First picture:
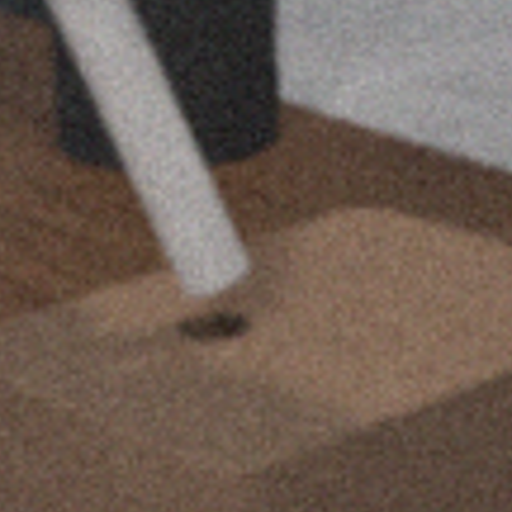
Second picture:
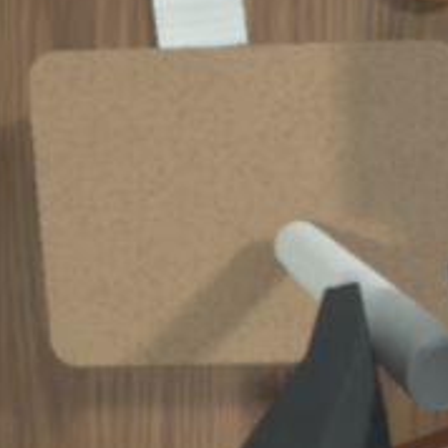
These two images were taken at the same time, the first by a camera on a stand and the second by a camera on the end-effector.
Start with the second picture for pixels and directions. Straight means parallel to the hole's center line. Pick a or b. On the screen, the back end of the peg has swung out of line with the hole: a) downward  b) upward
a

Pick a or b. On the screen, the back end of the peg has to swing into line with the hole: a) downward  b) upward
b

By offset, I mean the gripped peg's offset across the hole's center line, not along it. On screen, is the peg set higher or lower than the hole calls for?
higher

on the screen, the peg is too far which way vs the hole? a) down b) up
b

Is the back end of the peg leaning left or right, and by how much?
Right, 19°

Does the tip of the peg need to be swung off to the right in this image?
Yes.

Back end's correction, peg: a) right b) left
b
